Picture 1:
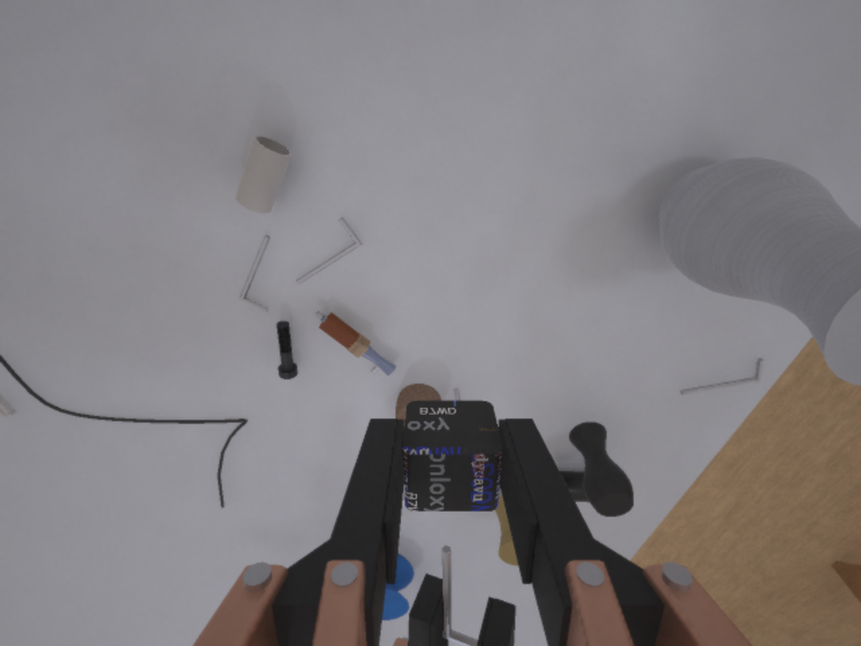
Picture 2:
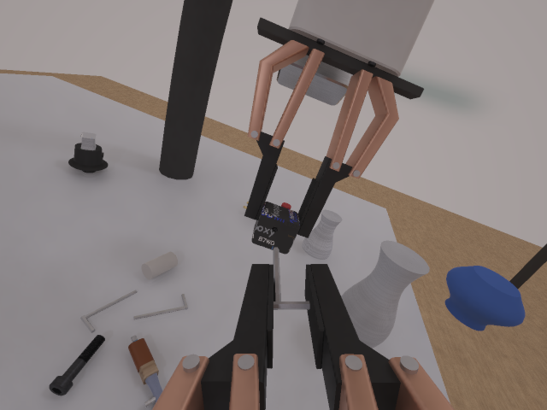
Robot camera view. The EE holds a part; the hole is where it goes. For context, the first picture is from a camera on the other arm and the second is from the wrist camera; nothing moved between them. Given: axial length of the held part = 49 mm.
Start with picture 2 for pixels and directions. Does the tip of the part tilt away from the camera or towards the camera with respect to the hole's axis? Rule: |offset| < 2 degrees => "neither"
neither
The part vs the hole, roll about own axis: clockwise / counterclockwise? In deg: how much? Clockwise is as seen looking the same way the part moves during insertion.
Unclear from this view: probably between 2 degrees counterclockwise and 41 degrees counterclockwise. A closer look or another angle would help.
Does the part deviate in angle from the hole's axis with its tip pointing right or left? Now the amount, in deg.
Left, 1 degree
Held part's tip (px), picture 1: (446, 549)
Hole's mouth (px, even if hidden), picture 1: (444, 487)
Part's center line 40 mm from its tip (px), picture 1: (447, 622)
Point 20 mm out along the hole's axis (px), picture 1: (443, 532)
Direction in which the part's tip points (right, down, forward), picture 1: [-0.02, -0.92, -0.40]
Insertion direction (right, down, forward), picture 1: [0.00, -0.92, -0.40]
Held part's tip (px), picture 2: (275, 249)
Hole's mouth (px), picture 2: (274, 229)
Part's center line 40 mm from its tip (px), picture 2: (277, 294)
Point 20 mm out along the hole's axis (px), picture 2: (274, 243)
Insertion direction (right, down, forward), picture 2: [0.02, -0.34, 0.94]
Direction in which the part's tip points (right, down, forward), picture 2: [-0.01, -0.35, 0.94]
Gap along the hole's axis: 27.3 mm
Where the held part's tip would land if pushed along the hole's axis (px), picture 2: (276, 229)
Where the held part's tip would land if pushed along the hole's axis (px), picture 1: (447, 489)
